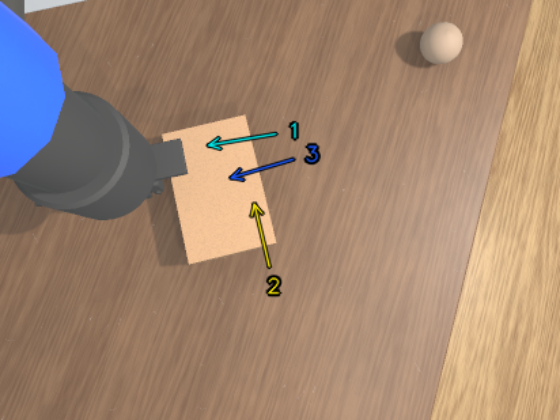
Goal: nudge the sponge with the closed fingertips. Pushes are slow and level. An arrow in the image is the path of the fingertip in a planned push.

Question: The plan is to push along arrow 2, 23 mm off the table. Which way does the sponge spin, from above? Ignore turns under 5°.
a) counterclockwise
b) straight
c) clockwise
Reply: a
